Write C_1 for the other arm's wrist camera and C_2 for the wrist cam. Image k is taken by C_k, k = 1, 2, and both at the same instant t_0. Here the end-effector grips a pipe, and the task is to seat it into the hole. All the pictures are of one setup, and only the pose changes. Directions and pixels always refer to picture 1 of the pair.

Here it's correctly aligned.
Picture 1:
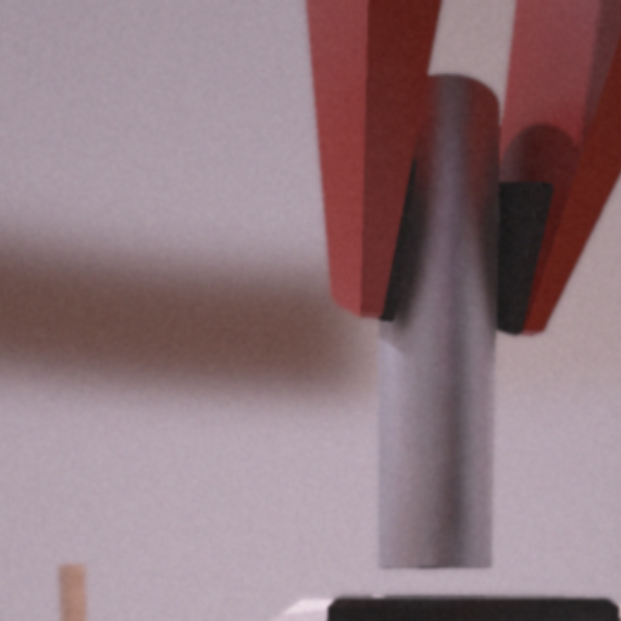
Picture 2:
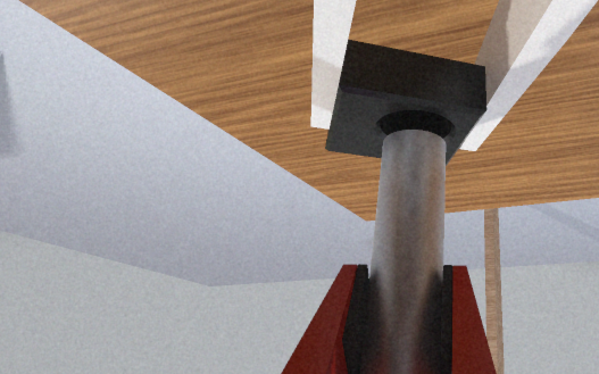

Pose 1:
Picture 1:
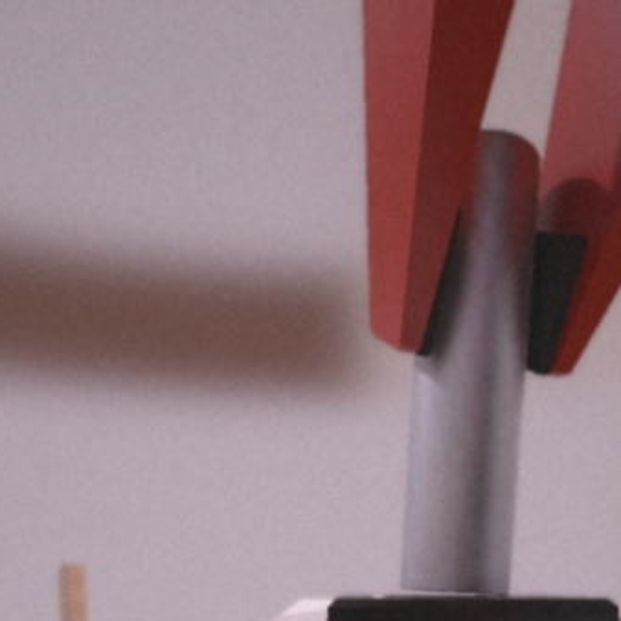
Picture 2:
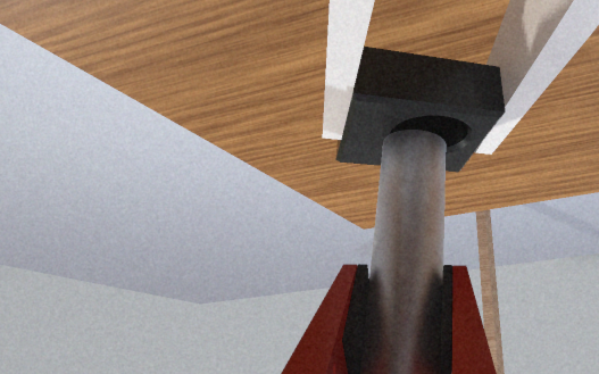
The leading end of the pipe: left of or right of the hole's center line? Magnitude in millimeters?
3.3 mm right

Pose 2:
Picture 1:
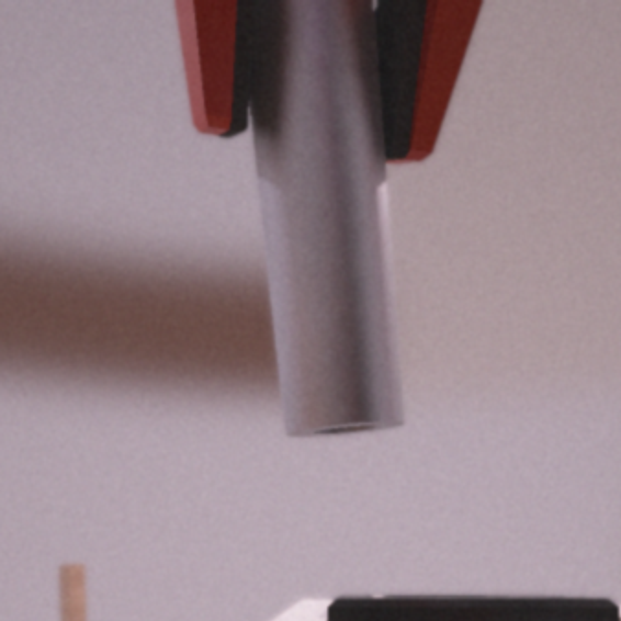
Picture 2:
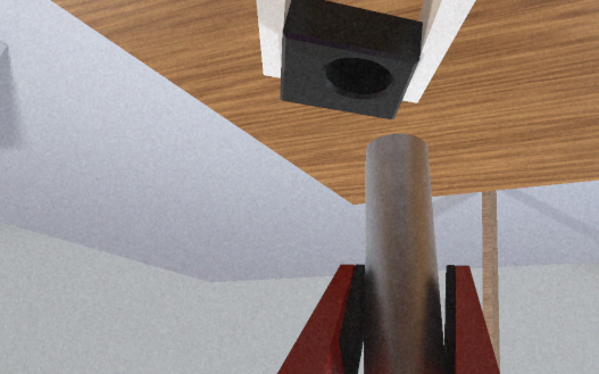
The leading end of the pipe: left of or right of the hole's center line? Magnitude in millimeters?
14.2 mm left

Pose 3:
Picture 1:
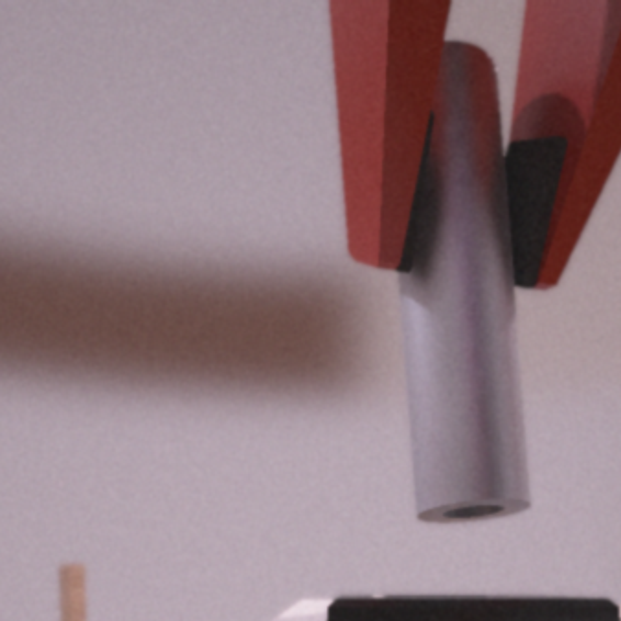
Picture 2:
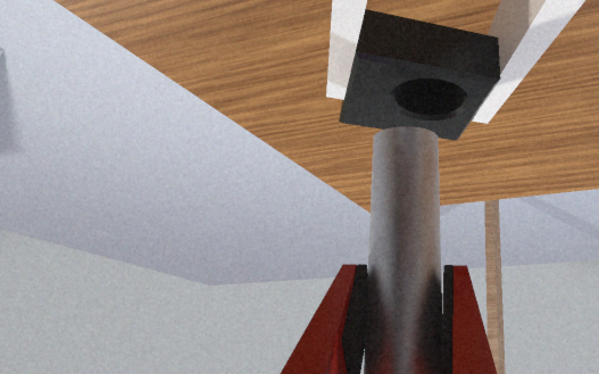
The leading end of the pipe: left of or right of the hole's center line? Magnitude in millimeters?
6.2 mm right

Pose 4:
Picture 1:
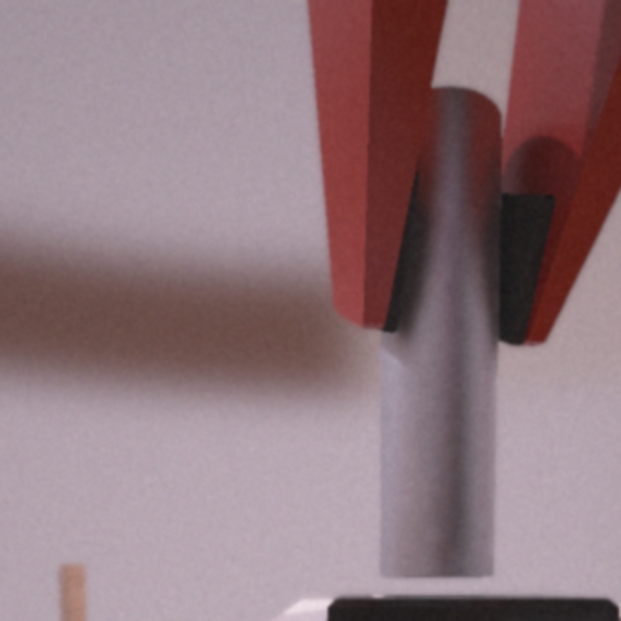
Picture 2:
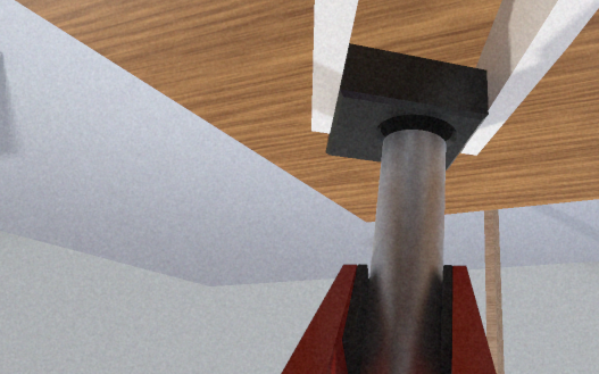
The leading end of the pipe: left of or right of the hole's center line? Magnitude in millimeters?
0.4 mm right
